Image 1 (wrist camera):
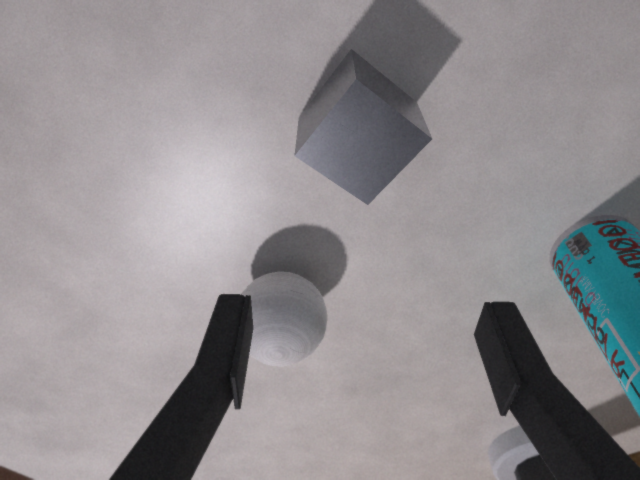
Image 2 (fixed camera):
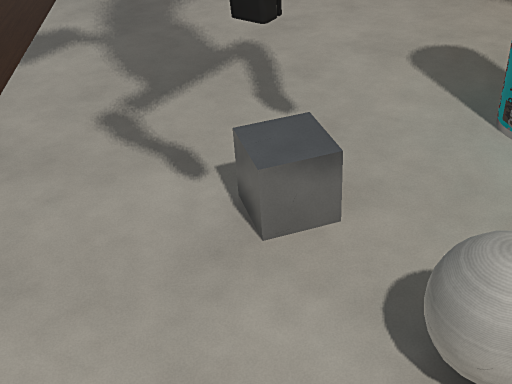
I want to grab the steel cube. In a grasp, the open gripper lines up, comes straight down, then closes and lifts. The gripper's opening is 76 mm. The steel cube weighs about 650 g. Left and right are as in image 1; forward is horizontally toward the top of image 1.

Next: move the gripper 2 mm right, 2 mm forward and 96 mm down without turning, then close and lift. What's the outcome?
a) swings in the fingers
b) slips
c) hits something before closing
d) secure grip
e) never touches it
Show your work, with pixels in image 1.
Open fingertips: (279, 166) and (432, 171)
Their height above the table: 29 mm
Way in: clear.
The fingers overlap it by 15 mm from their tips.
They meet a corner or a slope.
That's too steep for friction to hold.
Answer: b

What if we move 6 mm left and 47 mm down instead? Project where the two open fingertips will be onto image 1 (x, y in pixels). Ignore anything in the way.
(251, 229) and (434, 234)

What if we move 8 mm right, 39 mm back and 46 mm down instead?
(290, 299) and (453, 304)

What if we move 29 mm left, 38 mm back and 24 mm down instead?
(199, 331) and (378, 336)

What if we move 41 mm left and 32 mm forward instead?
(102, 235) and (360, 242)
